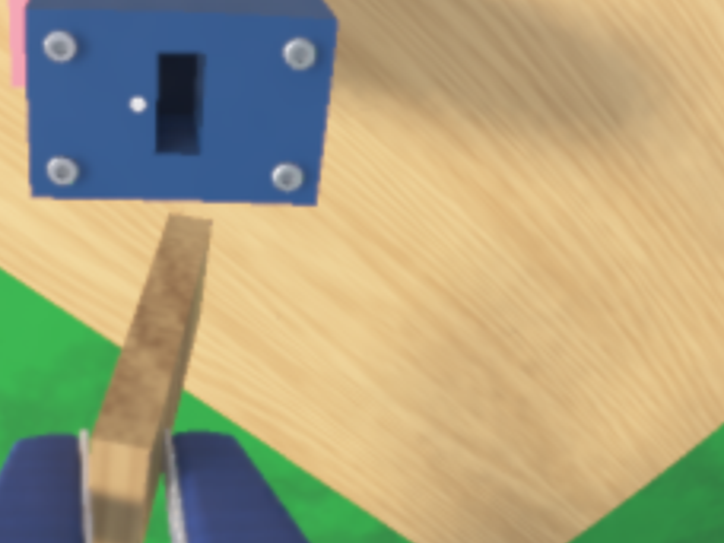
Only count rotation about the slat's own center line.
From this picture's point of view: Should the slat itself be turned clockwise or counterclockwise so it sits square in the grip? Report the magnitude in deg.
counterclockwise, 2 degrees

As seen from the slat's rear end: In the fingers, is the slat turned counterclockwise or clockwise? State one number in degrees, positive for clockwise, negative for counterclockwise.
2
